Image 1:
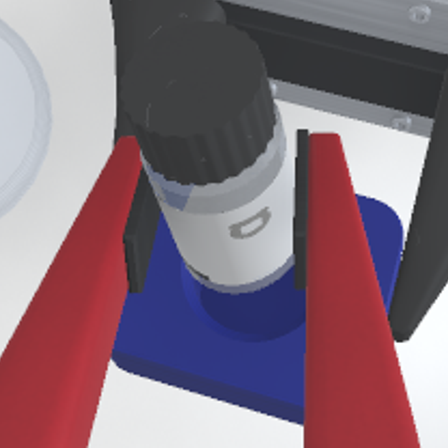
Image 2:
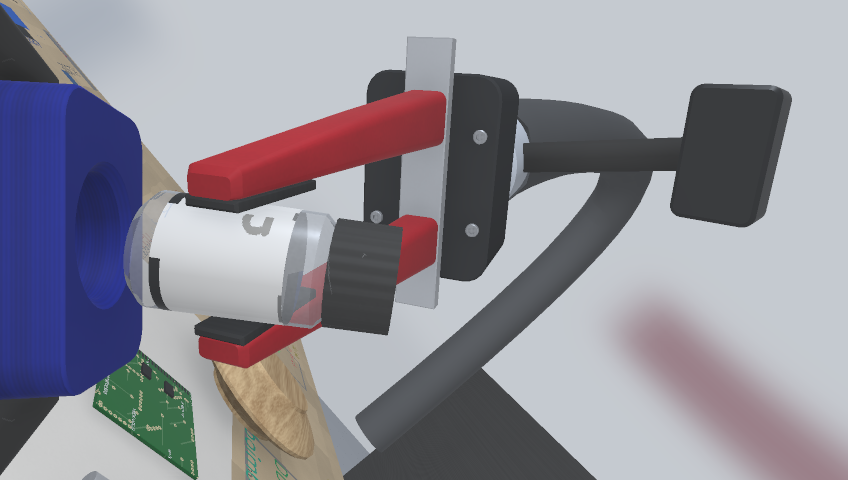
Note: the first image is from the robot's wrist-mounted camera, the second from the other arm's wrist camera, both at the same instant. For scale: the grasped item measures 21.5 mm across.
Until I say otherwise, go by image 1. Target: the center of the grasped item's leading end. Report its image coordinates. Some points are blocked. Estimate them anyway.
(244, 238)
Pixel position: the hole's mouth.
(256, 262)
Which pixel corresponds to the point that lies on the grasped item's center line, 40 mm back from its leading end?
(199, 98)
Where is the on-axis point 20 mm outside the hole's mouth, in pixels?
(249, 221)
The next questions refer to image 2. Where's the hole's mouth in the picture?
(107, 235)
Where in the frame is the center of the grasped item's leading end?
(148, 246)
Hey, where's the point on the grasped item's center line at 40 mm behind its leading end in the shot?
(366, 277)
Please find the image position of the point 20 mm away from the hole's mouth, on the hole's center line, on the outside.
(224, 235)
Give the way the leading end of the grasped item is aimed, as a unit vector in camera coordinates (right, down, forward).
[-0.99, -0.14, -0.07]
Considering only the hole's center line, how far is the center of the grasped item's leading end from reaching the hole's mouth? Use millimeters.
7.1 mm
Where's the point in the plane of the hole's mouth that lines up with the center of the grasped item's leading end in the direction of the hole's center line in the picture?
(105, 247)
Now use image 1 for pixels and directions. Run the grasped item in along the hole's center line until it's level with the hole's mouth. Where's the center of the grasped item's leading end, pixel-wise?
(247, 252)
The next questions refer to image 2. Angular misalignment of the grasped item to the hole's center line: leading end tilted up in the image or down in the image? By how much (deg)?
Up, 8°
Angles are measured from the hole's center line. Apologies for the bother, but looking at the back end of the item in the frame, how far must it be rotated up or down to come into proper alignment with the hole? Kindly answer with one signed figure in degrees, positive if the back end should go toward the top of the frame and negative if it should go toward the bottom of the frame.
+8°
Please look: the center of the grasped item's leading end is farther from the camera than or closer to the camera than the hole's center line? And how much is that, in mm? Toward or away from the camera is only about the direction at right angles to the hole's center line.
Closer, 1.2 mm
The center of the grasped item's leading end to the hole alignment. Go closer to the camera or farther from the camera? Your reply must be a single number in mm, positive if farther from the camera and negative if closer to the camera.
1.2
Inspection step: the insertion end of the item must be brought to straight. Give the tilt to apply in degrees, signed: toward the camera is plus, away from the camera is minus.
8°
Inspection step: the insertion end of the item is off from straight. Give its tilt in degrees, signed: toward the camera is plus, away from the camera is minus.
-8°
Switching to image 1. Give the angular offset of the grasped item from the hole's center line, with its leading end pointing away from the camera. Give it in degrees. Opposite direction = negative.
-11
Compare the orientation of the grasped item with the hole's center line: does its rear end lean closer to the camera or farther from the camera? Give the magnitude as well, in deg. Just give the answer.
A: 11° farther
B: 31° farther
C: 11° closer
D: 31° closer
A
